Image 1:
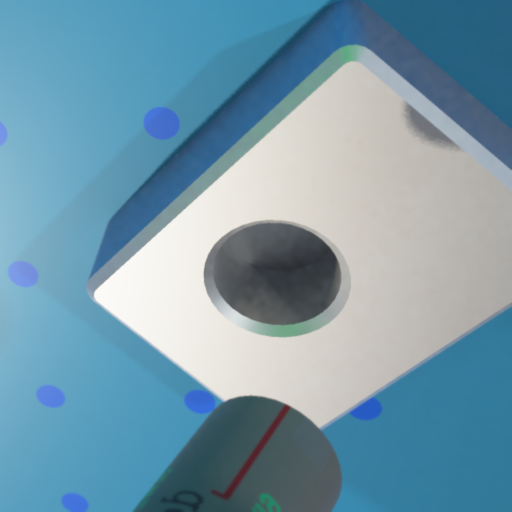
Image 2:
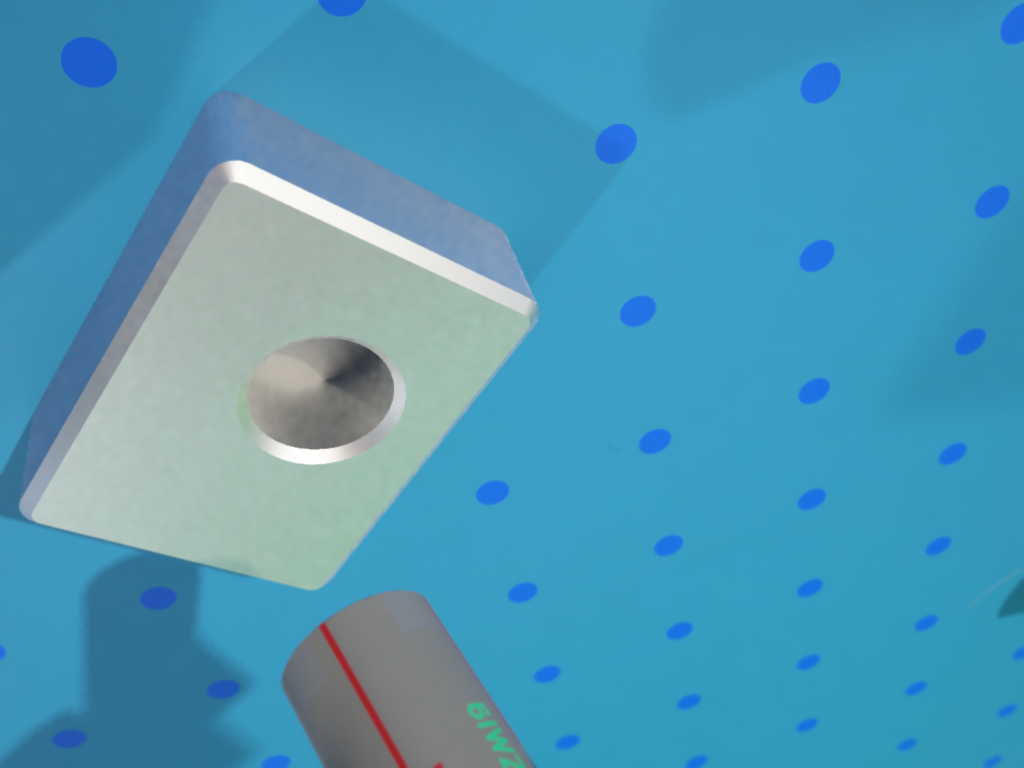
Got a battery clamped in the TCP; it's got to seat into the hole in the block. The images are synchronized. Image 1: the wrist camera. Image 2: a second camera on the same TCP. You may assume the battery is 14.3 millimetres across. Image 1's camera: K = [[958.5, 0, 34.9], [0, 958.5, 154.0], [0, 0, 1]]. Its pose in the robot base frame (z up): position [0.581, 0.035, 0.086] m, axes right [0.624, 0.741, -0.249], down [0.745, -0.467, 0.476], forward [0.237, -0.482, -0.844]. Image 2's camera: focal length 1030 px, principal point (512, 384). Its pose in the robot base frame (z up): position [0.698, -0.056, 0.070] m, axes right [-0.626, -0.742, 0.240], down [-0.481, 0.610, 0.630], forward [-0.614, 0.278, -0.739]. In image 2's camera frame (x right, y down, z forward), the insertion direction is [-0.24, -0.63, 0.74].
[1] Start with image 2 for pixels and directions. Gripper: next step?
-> Tilt the battery's tail end 19 degrees to the left and 8 degrees nearer to the camera, pivoting on its leading end. Shift the battery 1.0 mm nearer to the camera. Then slide it straight in.
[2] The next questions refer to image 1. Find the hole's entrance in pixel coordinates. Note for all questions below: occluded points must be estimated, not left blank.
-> (275, 280)
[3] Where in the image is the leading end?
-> (270, 458)
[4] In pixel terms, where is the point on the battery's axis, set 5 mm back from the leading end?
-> (252, 487)
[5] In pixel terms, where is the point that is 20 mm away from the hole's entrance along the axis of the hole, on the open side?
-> (268, 387)
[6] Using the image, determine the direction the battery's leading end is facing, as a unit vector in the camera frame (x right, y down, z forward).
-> [0.55, -0.30, 0.78]
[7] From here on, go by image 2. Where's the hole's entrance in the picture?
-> (323, 402)
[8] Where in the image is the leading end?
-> (355, 643)
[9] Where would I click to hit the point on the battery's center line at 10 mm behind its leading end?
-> (411, 737)
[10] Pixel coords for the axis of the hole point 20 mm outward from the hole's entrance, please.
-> (345, 538)
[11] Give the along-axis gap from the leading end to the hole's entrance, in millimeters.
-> 31.4 mm
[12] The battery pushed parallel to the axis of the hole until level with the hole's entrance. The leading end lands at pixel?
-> (319, 410)
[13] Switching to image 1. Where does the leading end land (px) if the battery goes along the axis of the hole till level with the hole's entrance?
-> (281, 274)
